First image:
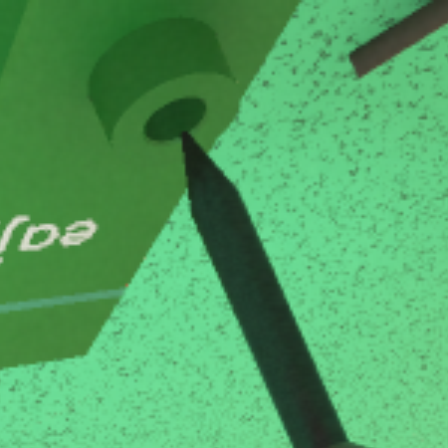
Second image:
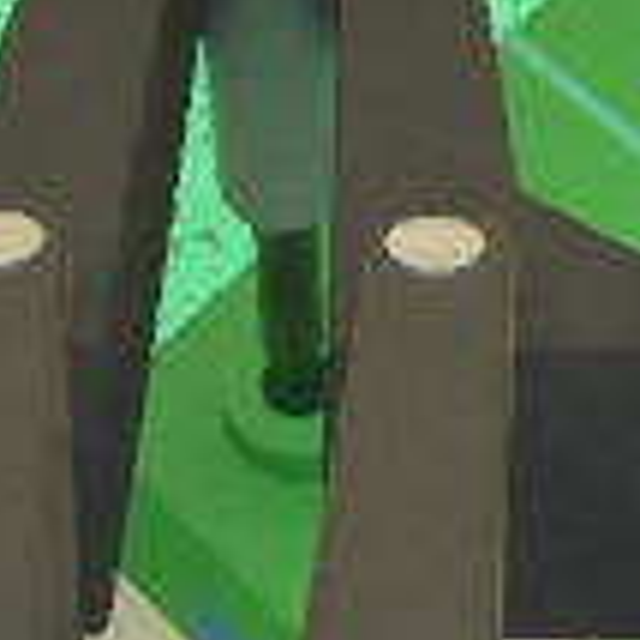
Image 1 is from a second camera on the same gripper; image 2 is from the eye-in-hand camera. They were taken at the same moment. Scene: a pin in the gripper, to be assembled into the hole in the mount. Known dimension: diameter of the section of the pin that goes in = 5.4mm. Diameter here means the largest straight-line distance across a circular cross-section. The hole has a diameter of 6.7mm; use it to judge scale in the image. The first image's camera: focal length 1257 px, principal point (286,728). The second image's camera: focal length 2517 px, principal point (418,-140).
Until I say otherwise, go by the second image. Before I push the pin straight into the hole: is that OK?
Yes. It's lined up and straight, so guide it straight in.
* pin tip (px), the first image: (184,133)
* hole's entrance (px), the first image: (176,122)
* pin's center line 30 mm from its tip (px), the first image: (301,400)
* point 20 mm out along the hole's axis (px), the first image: (253,298)
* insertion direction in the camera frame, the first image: [-0.39, -0.92, 0.08]
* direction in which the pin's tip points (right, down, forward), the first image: [-0.39, -0.92, 0.09]
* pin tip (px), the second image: (294,378)
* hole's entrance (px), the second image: (298,381)
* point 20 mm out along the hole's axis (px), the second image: (293,280)
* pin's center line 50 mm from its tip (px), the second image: (278,95)
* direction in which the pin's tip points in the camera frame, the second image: [-0.02, 0.58, 0.82]
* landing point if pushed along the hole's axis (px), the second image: (294,386)
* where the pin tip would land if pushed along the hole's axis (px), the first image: (177,118)
